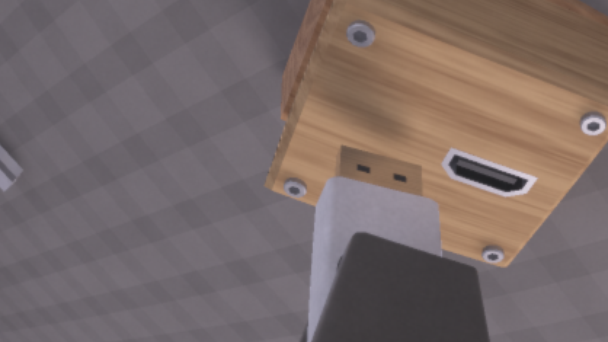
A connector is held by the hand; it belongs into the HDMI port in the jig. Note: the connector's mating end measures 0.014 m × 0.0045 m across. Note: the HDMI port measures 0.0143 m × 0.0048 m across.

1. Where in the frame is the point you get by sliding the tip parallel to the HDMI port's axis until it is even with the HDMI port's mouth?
(381, 142)
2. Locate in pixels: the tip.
(377, 163)
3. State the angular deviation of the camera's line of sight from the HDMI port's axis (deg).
46
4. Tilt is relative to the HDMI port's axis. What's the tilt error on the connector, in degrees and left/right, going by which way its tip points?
8° left
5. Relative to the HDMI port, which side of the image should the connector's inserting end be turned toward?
Right
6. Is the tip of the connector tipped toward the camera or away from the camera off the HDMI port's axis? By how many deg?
0°
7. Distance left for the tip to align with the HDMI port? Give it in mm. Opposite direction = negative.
-19
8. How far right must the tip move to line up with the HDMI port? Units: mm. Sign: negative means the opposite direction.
19
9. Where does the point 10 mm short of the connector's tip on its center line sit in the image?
(376, 209)
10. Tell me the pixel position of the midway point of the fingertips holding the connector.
(386, 296)
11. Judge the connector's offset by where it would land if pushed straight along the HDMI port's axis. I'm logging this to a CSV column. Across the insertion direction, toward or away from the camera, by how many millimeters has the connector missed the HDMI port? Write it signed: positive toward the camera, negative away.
5
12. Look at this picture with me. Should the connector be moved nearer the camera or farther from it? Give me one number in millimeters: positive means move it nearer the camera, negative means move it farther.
-5 mm
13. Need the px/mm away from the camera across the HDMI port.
3.9
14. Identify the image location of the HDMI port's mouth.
(486, 175)
